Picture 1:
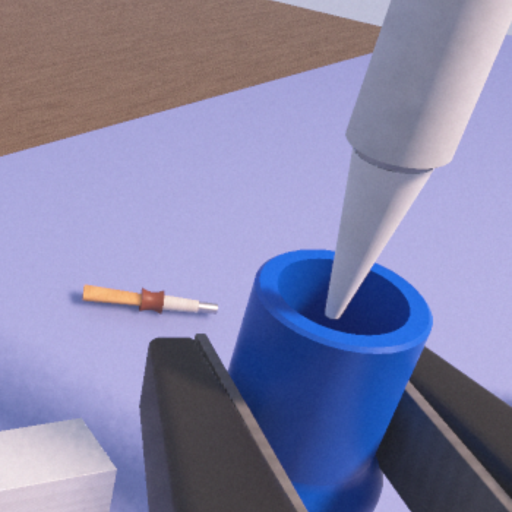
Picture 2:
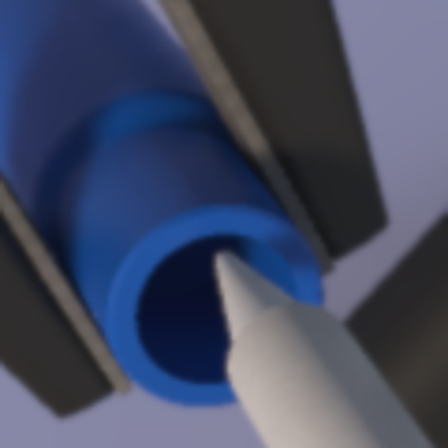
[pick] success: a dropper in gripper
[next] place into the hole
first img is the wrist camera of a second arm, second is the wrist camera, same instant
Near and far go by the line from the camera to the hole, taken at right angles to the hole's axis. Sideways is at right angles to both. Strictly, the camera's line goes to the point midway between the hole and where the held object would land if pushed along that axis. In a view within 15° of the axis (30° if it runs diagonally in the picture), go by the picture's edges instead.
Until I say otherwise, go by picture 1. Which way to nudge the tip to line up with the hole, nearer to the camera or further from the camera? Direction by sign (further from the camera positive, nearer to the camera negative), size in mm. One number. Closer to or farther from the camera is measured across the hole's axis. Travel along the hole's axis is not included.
+3.9
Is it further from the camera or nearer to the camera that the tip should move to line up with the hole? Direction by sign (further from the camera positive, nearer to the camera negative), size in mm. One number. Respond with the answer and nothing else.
+3.9
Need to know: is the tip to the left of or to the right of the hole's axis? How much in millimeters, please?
Left, 0.2 mm
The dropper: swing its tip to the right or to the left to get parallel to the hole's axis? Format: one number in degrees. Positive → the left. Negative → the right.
-0.7
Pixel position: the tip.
(332, 314)
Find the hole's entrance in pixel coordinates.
(342, 294)
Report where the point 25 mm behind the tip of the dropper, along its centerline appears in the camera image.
(427, 69)
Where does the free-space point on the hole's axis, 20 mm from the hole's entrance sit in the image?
(411, 109)
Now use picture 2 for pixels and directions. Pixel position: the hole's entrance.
(216, 310)
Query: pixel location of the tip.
(224, 260)
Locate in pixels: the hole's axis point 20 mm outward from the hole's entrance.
(290, 424)
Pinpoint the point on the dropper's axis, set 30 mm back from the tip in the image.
(339, 435)
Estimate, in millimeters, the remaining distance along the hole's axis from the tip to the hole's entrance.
0.2 mm
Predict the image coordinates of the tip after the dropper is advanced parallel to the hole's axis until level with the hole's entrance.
(224, 259)
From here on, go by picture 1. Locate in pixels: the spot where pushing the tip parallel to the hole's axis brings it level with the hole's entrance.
(331, 316)
